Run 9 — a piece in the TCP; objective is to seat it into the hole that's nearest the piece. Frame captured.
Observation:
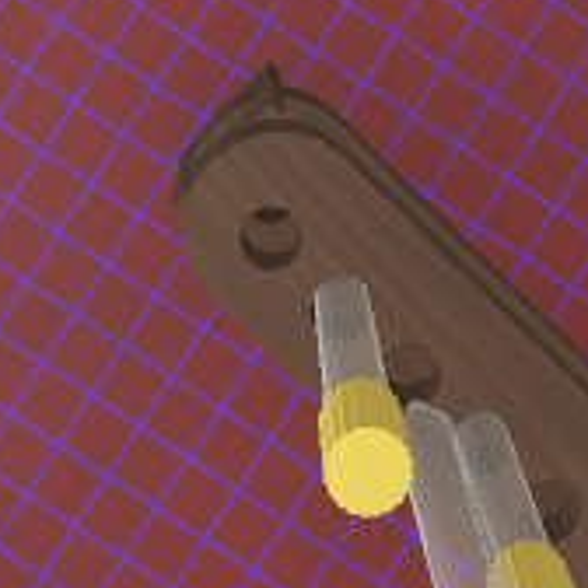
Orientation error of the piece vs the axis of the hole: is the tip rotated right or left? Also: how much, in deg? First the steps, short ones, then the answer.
Tip at (416, 407)
30 mm back along its center line: (456, 538)
If it were straight, that would be at (449, 543)
The difference has a component of 8.0 px right
At about 7.45 px/mm, that's 8.0 / 7.45 = 1.1 mm
Its rear end leans asin(1.1 / 30) = 2° that way, so its tip points left
=> Left, 2°
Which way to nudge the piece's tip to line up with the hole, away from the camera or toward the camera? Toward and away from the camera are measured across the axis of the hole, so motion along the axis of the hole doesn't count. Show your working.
Tip at (416, 407), hole at (412, 375)
Gap along the axis ≈ 3.7 mm
Pushed straight in, it lands at (412, 393)
Its miss has a component of 17.5 px away from the camera
Scale that way ≈ 6.08 px/mm
Offset = 17.5 / 6.08 = 2.9 mm
=> Toward
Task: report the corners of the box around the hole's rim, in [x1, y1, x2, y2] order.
[381, 344, 443, 406]
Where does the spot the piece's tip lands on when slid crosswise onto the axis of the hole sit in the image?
(415, 388)
